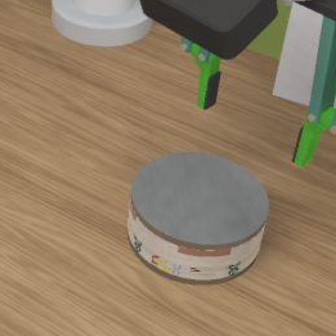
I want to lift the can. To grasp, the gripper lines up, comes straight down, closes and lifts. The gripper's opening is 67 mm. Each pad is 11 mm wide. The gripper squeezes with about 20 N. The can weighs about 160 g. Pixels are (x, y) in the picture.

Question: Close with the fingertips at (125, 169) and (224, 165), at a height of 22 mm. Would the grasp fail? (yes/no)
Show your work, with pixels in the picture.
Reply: Way in: clear.
The fingers overlap it by 13 mm from their tips.
They only catch its edge, so the first finger pushes it aside.
Answer: yes
